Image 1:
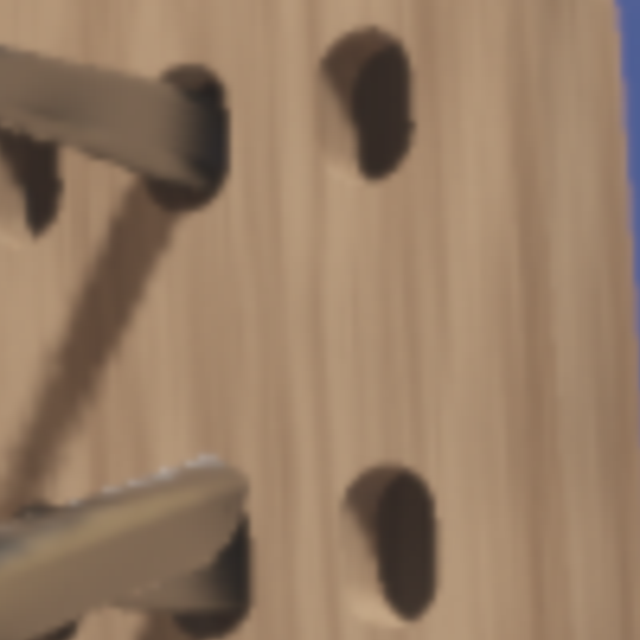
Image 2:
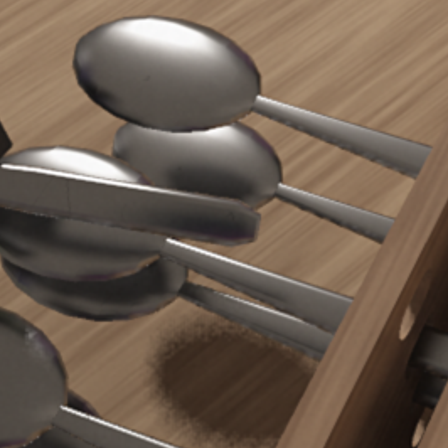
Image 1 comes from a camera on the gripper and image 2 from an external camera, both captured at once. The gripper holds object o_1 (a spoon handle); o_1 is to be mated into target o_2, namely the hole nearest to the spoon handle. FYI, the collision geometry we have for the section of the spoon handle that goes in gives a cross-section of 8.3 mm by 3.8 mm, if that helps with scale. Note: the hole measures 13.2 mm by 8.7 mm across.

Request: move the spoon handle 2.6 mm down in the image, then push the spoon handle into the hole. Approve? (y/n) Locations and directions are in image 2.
No. Tilt the spoon handle's tail end 11° up in the image and 5° away from the camera, pivoting on its leading end. Twist it 31° counterclockwise, as seen from its tail end. Then make that move, and guide it straight in.
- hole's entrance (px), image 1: (388, 545)
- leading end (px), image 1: (229, 503)
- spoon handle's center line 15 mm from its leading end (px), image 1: (116, 545)
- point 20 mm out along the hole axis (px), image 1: (263, 542)
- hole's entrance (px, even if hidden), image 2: (381, 290)
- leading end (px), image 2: (257, 227)
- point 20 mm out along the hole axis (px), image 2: (276, 250)
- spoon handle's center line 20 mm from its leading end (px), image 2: (147, 209)
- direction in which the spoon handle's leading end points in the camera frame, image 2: [0.98, 0.15, -0.09]
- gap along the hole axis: 25.0 mm
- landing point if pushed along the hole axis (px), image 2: (388, 276)
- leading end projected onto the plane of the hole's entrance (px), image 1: (391, 511)
